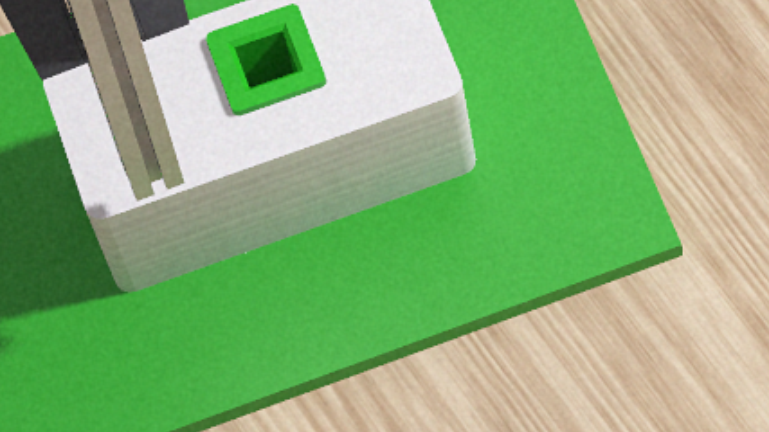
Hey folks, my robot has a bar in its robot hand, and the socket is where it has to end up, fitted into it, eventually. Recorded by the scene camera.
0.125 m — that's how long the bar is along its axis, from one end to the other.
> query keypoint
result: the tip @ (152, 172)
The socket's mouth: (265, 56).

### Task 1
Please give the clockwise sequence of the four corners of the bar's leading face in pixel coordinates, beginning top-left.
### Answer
(120, 160), (168, 142), (184, 183), (136, 201)
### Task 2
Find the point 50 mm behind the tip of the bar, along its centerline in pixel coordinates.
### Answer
(111, 43)
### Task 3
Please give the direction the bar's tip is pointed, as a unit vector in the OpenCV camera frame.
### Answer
[0.00, 0.50, 0.86]
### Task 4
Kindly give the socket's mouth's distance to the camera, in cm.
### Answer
68.8 cm
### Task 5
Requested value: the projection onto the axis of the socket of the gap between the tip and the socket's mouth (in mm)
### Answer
16.8 mm
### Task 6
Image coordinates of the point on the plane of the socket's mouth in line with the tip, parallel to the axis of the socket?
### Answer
(166, 210)
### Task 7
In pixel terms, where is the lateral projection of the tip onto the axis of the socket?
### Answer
(253, 15)
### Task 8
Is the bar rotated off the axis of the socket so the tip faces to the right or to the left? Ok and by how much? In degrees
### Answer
left, 1°
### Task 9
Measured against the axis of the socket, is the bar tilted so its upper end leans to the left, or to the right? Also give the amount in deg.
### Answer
right, 1°
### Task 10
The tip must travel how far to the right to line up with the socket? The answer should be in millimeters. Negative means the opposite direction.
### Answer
28.6
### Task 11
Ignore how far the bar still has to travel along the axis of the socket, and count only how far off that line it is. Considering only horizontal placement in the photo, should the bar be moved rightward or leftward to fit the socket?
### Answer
It should be moved rightward.
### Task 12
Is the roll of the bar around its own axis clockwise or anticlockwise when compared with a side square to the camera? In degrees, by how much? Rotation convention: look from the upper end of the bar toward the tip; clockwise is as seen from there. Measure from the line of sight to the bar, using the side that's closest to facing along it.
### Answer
anticlockwise, 4°
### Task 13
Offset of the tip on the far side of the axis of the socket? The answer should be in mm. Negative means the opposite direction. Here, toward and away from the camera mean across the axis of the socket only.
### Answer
-27.7
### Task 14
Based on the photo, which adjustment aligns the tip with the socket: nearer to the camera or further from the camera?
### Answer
further
